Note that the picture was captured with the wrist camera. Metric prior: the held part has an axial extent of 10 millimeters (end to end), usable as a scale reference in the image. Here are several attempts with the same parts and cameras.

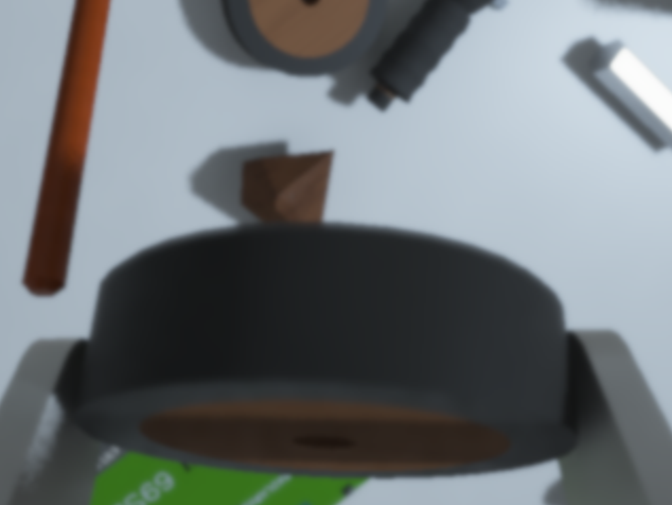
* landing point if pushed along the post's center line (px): (329, 279)

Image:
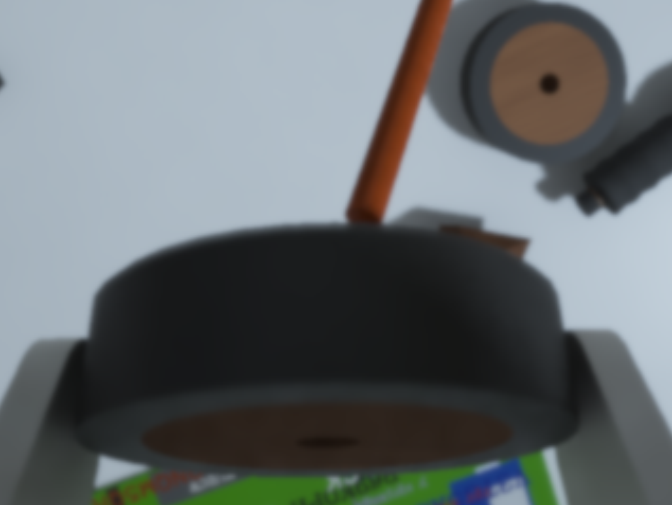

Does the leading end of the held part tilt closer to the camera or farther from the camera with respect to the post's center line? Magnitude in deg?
6° closer
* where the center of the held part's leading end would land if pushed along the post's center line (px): (360, 210)

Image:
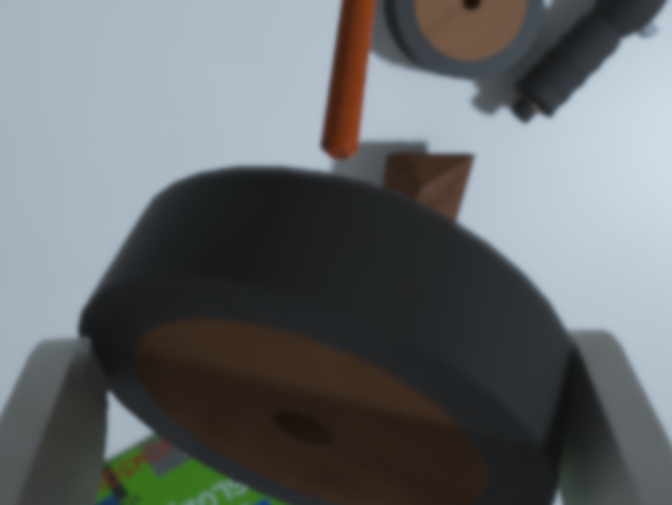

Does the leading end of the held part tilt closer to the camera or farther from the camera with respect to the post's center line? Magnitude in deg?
7° farther
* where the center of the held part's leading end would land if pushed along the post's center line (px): (361, 161)

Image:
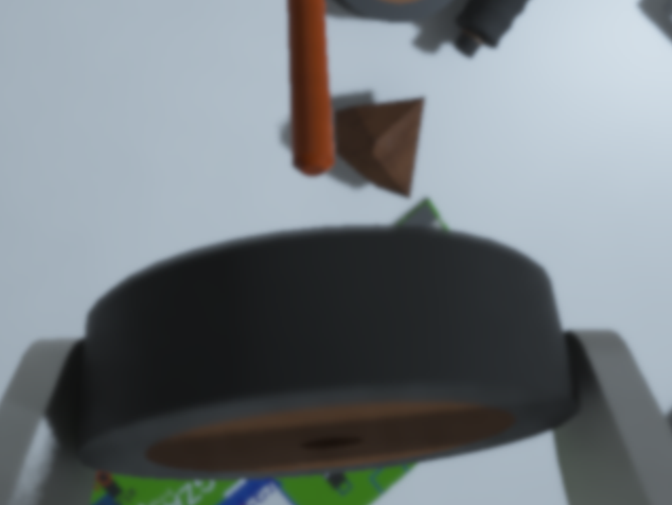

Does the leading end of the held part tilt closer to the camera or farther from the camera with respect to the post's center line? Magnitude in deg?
0°
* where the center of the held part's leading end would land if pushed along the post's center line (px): (315, 192)

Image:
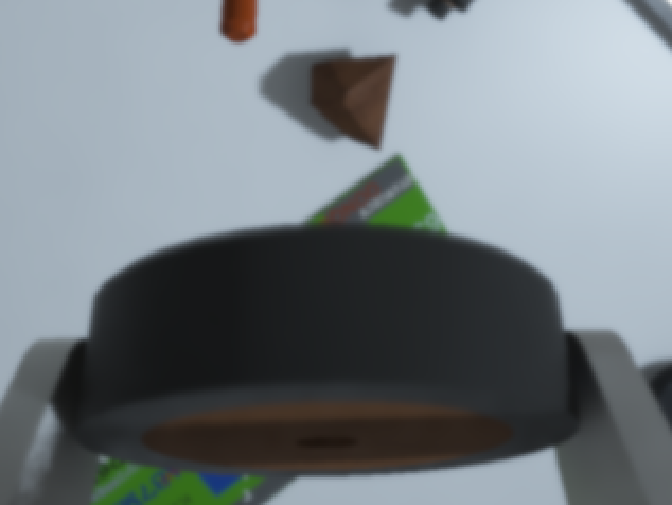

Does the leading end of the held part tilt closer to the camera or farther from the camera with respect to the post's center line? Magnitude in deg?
0°
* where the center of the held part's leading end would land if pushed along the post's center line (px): (322, 38)

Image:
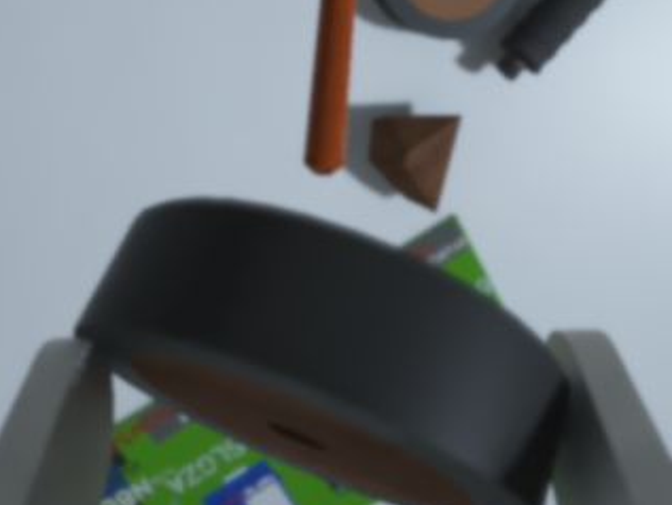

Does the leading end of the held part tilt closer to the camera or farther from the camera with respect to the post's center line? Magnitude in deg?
1° closer
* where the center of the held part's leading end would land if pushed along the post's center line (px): (352, 177)

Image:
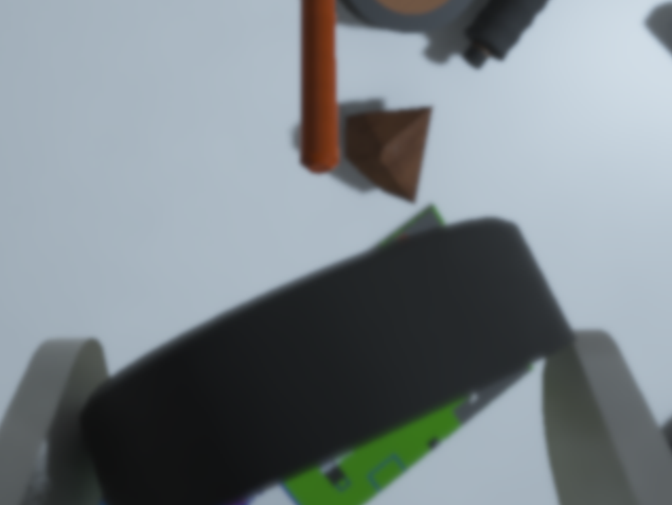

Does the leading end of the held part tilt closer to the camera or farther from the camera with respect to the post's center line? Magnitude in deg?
10° closer
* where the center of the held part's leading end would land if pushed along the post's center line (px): (305, 160)

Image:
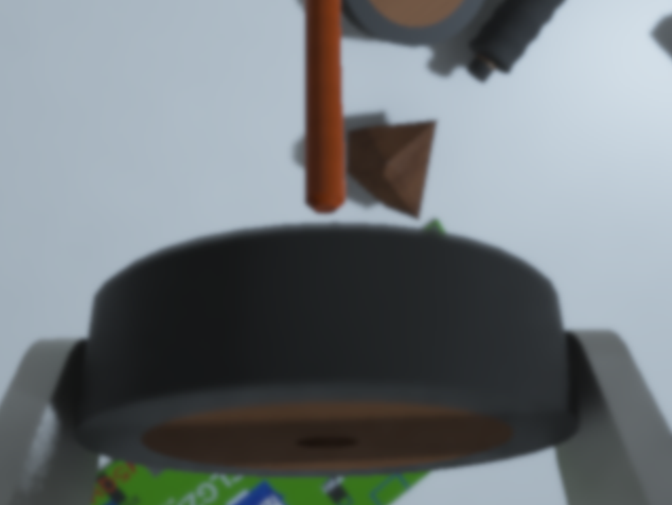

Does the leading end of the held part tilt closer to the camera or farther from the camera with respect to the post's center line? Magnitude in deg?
0°
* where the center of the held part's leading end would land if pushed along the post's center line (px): (324, 209)
